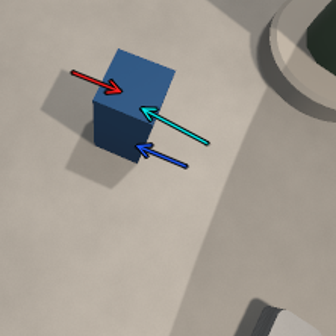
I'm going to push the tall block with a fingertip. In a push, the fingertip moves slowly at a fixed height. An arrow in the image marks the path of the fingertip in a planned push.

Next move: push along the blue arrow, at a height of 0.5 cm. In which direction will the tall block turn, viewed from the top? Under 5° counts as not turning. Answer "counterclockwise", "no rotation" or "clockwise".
clockwise
